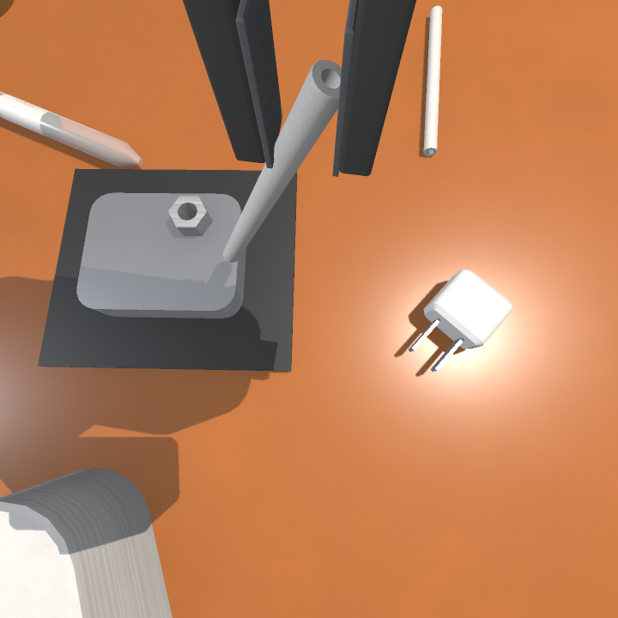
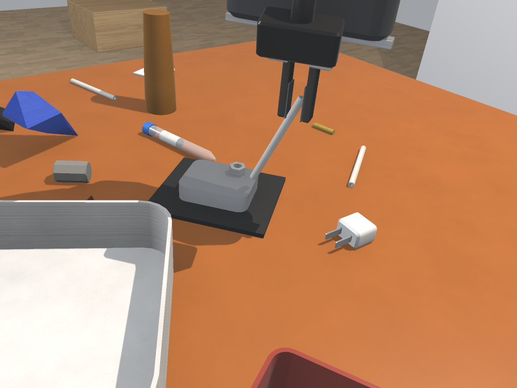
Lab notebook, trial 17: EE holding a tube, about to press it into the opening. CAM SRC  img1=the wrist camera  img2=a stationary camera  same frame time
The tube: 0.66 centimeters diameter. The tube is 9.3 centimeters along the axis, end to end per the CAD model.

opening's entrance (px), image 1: (187, 211)
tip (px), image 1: (231, 254)
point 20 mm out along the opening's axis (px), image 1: (168, 184)
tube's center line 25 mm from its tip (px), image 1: (243, 232)
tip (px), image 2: (253, 177)
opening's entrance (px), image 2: (237, 165)
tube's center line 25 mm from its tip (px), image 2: (264, 158)
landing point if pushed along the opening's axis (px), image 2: (252, 180)
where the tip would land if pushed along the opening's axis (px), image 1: (233, 257)
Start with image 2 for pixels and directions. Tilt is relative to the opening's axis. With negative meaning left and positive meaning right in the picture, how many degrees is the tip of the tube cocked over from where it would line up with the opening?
-20.9°
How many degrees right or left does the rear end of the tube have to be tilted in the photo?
20.9° left.
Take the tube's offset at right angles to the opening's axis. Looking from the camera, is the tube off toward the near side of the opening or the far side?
Near side
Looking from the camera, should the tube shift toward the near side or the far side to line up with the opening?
Far side
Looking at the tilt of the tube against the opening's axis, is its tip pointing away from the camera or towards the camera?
away
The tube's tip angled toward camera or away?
away
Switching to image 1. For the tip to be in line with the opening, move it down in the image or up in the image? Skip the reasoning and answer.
up
